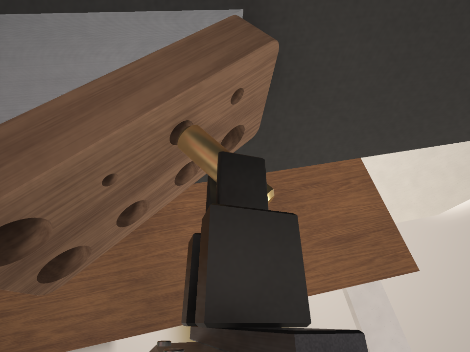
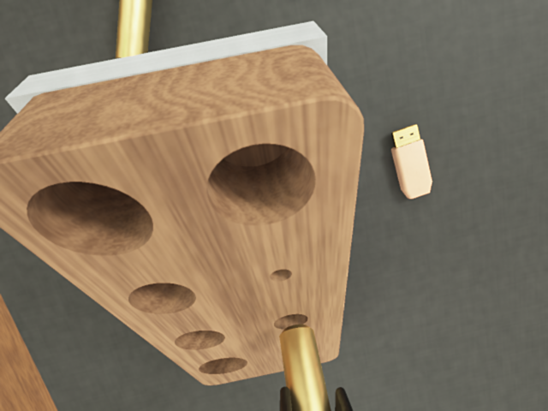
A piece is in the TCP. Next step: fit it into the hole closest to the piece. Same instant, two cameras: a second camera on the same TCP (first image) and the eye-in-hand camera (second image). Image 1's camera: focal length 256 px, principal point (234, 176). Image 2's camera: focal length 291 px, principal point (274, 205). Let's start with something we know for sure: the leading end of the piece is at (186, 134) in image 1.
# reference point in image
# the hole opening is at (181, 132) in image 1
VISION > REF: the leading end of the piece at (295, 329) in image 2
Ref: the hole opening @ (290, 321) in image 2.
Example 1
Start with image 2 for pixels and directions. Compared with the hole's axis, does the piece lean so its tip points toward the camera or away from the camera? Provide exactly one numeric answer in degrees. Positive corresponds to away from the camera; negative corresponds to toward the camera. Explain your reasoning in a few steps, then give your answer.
Tip at (295, 329)
20 mm back along its center line: (305, 384)
If it were straight, that would be at (306, 384)
The difference has a component of 0.4 px away from the camera
At about 0.65 px/mm, that's 0.4 / 0.65 = 0.6 mm
Its rear end leans asin(0.6 / 20) = 2° that way, so its tip points toward the camera
Final answer: -2
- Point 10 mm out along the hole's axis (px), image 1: (195, 145)
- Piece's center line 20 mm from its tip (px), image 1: (215, 160)
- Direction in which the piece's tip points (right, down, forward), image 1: [-0.73, -0.63, 0.27]
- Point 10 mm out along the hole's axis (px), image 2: (295, 346)
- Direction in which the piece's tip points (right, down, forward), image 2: [-0.13, -0.73, 0.67]
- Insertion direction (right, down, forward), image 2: [-0.15, -0.71, 0.69]
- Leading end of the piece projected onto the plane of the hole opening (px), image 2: (294, 321)
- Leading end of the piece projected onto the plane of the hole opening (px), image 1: (181, 130)
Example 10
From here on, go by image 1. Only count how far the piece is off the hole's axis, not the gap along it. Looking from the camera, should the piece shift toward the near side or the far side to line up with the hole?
Far side
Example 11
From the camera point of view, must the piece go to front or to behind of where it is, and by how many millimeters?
To behind, 1.2 mm
